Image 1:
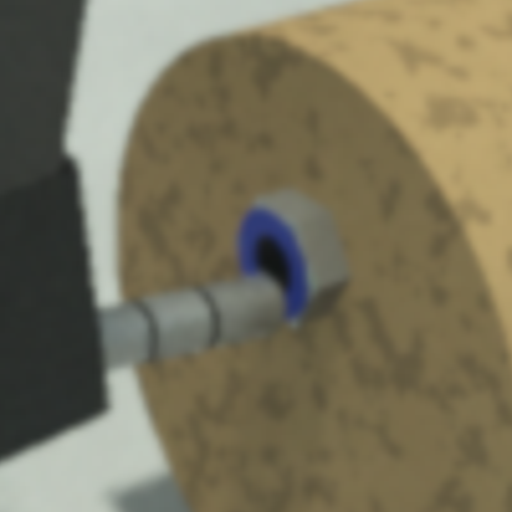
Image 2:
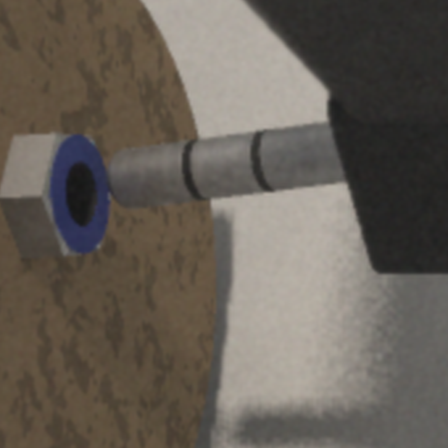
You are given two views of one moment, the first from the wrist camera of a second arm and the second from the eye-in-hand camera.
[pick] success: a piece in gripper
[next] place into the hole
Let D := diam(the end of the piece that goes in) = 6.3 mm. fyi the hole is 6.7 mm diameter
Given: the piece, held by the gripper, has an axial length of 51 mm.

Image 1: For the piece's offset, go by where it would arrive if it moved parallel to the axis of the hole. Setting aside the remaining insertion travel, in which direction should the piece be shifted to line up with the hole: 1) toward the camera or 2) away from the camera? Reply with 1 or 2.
2

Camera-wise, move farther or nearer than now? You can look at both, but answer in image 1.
Farther

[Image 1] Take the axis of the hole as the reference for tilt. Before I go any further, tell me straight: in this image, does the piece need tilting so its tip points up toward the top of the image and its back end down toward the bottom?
Yes

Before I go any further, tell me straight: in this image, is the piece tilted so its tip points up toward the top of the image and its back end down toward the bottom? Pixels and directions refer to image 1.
No

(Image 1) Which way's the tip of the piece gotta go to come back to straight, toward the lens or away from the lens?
Toward

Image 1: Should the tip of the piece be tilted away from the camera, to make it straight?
No

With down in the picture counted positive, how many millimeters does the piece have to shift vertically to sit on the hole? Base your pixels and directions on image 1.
-3.8 mm

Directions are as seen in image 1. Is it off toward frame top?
No
